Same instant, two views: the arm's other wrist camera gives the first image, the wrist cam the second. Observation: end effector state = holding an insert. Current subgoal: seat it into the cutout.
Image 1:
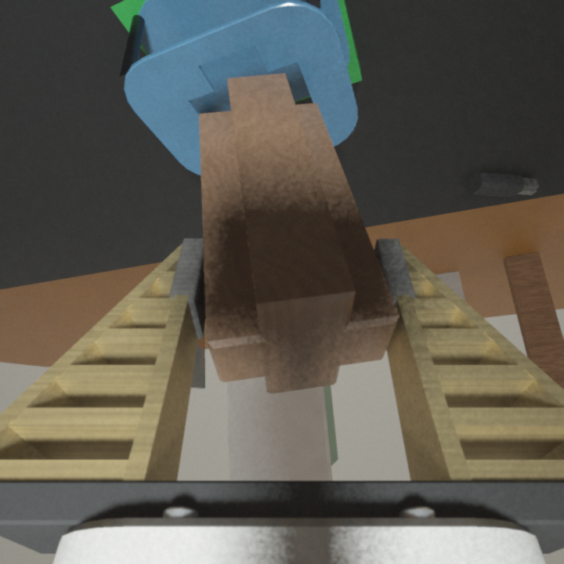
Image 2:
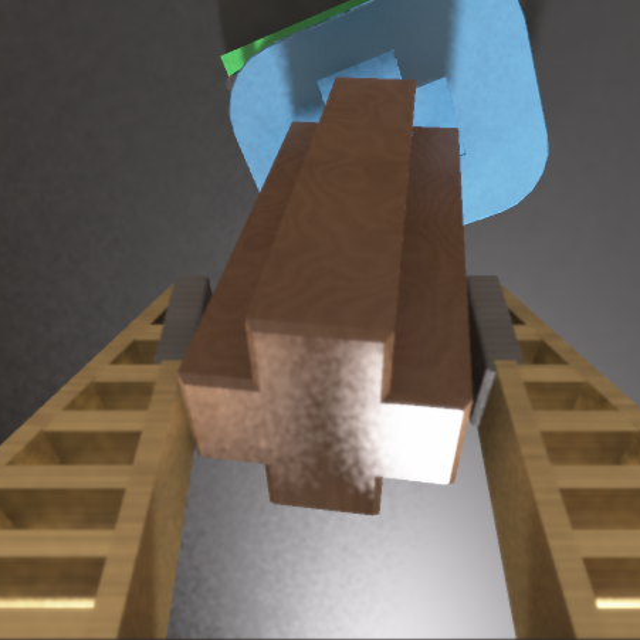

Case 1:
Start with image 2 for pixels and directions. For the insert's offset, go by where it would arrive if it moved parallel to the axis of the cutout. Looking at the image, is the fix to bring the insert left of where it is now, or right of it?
The fix is to bring it right.
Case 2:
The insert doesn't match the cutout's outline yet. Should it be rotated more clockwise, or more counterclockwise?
It should be rotated more counterclockwise.
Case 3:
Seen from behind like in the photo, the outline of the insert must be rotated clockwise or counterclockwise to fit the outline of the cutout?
counterclockwise
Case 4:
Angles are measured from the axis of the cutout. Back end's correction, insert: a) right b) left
a
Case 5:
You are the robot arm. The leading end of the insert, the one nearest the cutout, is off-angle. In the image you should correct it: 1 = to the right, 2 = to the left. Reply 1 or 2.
2
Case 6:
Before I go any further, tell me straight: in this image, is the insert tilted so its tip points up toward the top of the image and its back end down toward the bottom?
Yes
